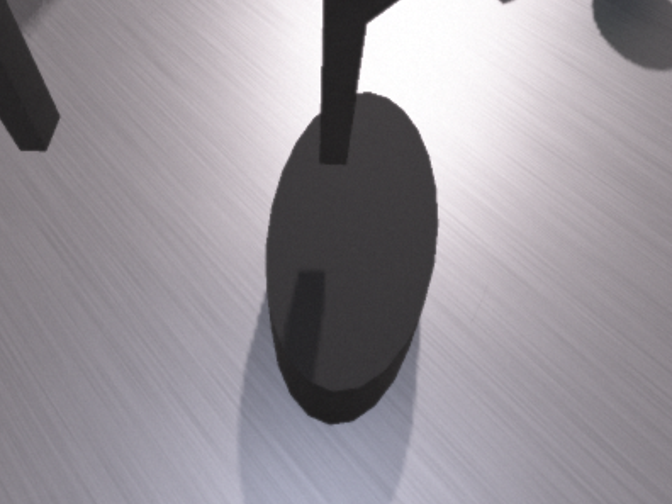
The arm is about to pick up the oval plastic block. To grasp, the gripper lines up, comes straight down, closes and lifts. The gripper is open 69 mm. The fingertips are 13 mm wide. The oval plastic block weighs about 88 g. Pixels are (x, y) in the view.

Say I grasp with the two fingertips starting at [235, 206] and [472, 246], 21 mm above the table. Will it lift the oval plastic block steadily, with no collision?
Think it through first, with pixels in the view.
Way in: clear.
The fingers overlap it by 4 mm from their tips.
Width at the pads: 46 mm
Once gripped, the pads press on it head-on.
Weight: about 88 g
Center of mass: [351, 241], 1 mm horizontally from the middle of where it's gripped
The pads can hold that.
Answer: Yes
